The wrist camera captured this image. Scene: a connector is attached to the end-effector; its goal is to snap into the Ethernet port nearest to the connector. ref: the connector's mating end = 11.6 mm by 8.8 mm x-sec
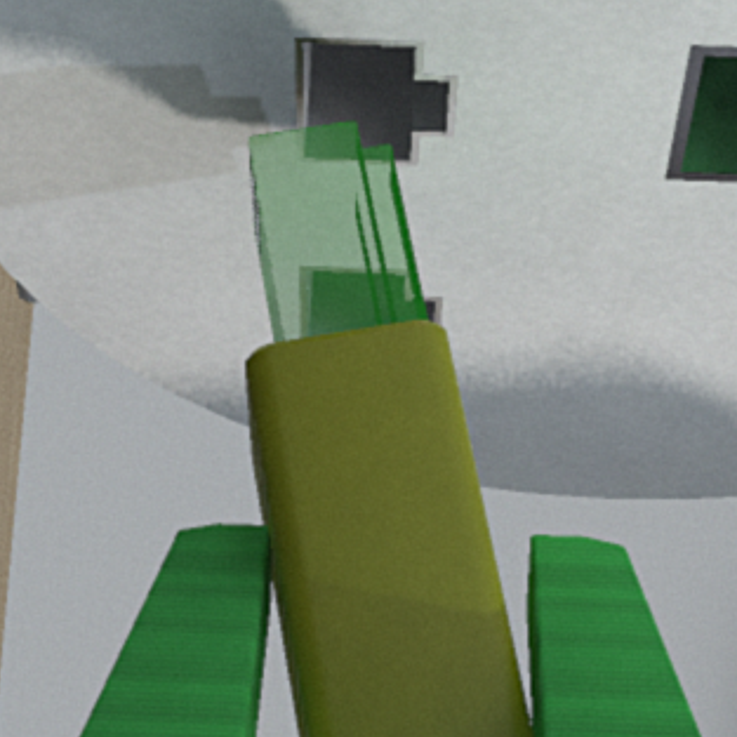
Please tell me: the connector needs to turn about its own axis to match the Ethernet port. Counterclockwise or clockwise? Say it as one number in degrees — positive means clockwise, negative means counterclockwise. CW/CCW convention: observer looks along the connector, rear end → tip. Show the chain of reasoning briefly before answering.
Across its tip, its midline runs from (233, 185) to (372, 164)
Matched to the Ethernet port, that would run from (233, 184) to (372, 164)
So it's rolled about 0°
Final answer: 0
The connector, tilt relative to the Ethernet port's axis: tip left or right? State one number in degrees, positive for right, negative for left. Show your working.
Tip at (302, 174)
30 mm back along its center line: (389, 625)
If it were straight, that would be at (275, 611)
The difference has a component of 114.8 px right
At about 17.8 px/mm, that's 114.8 / 17.8 = 6.4 mm
Its rear end leans asin(6.4 / 30) = 12° that way, so its tip points left
Final answer: -12
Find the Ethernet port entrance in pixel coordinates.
(358, 103)
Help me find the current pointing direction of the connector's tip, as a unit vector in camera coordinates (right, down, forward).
[-0.17, -0.87, 0.46]
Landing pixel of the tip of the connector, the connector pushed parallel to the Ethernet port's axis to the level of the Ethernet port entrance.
(307, 104)
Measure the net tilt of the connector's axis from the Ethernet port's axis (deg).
13
